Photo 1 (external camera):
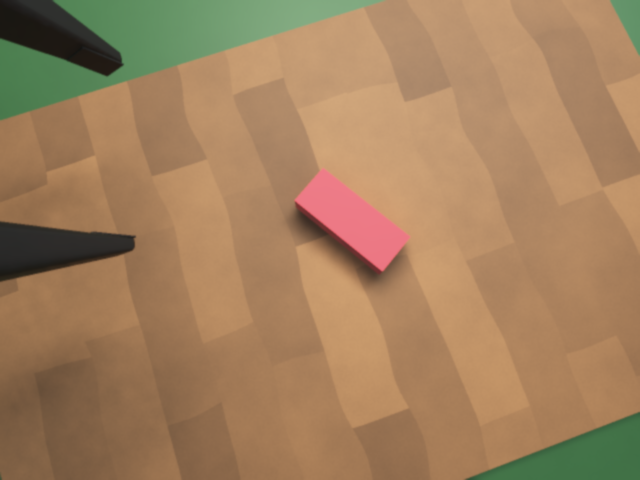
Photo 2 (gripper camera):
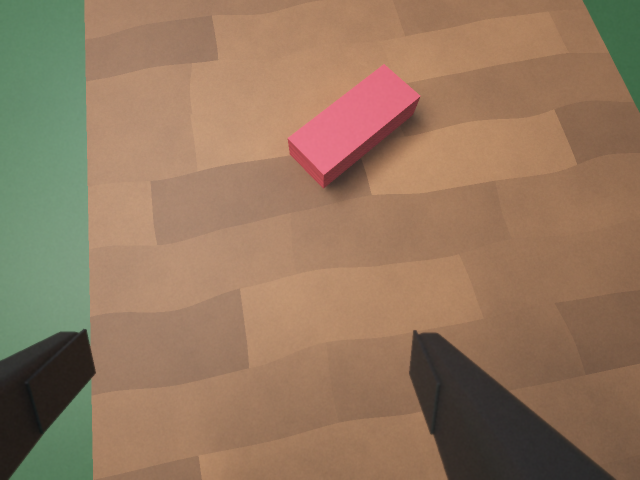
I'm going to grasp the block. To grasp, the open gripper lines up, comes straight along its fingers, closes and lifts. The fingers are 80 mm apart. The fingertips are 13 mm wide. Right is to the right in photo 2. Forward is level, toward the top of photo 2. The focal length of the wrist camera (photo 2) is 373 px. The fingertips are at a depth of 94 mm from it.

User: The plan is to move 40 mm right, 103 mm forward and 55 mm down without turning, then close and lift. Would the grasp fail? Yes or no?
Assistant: No

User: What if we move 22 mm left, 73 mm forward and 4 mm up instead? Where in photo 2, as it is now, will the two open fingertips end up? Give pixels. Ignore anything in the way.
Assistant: [52, 94] and [322, 96]

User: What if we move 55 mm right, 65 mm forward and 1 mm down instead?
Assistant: [312, 127] and [573, 129]

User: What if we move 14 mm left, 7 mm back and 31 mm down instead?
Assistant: [100, 374] and [347, 375]

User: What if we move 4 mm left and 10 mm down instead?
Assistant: [99, 351] and [388, 351]

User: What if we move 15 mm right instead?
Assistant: [152, 353] and [471, 353]

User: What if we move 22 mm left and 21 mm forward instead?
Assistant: [23, 267] and [323, 269]
